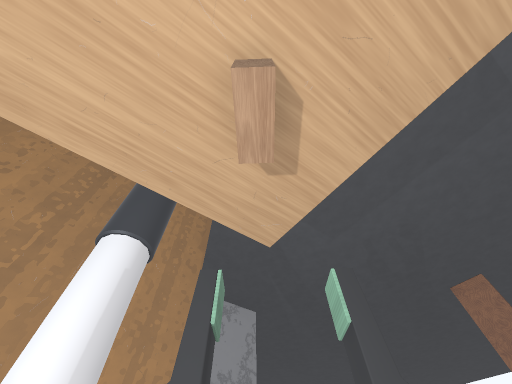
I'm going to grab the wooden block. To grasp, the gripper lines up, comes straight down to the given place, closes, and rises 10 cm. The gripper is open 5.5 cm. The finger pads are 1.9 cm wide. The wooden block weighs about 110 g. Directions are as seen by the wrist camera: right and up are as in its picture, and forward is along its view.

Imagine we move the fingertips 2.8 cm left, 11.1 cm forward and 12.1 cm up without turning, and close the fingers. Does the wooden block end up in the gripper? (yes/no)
no

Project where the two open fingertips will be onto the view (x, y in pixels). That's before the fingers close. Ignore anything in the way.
(211, 118) and (265, 117)

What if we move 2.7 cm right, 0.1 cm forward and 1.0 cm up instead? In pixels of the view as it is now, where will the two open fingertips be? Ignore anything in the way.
(274, 261) and (377, 260)

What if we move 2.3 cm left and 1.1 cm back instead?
(172, 288) and (286, 287)
